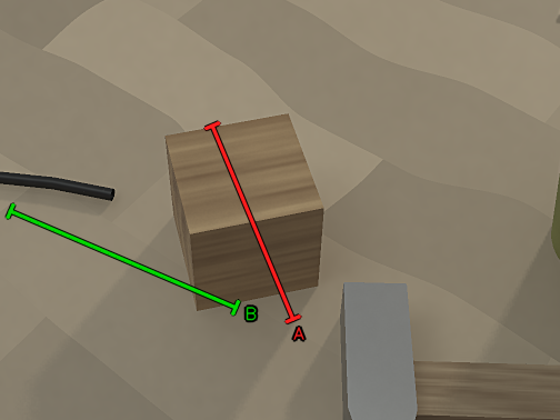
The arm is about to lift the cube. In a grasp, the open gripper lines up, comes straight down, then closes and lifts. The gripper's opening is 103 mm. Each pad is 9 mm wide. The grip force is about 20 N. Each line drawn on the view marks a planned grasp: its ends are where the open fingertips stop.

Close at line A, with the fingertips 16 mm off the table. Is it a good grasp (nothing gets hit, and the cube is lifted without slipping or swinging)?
Yes.
